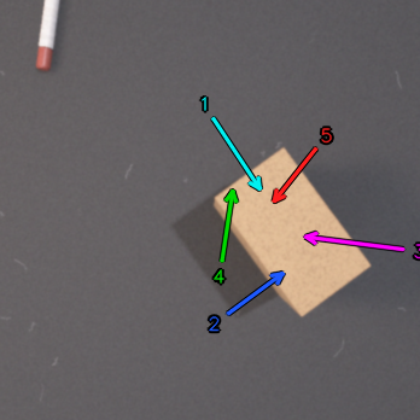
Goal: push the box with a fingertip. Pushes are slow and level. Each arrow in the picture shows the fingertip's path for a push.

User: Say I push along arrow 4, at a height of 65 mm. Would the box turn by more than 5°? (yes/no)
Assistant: yes
